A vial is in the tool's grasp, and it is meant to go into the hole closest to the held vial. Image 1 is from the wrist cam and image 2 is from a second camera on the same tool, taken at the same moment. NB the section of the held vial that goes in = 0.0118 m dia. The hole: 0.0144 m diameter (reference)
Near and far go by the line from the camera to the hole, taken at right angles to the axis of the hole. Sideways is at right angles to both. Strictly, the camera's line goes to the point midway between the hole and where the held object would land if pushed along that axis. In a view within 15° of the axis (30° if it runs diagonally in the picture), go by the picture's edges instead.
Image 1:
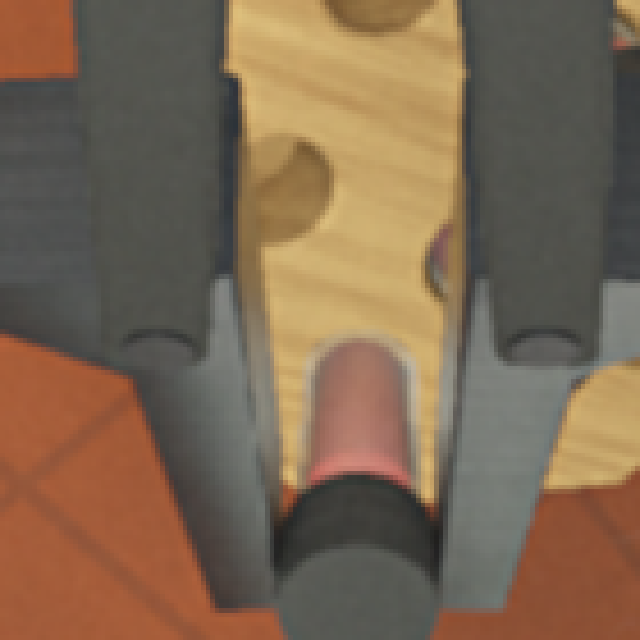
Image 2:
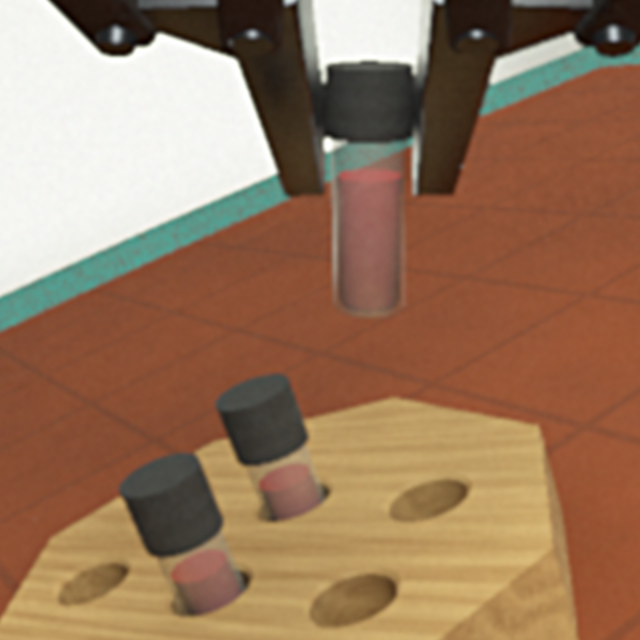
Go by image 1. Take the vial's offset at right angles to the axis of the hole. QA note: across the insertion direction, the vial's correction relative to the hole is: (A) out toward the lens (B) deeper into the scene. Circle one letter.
A

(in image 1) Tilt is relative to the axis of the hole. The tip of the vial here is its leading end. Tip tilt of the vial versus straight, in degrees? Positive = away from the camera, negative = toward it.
+8°

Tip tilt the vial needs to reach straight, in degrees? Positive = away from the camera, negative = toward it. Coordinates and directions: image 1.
-8°

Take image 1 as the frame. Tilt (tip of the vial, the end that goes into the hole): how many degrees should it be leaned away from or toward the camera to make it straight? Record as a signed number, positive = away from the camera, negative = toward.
-8°

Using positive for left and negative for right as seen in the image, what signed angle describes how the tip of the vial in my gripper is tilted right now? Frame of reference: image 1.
-15°

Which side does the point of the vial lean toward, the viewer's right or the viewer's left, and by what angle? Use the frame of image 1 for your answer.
The viewer's right, 15°

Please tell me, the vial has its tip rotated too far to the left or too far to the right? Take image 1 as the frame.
Too far to the right.

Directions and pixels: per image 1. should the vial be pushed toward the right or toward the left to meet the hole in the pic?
toward the right
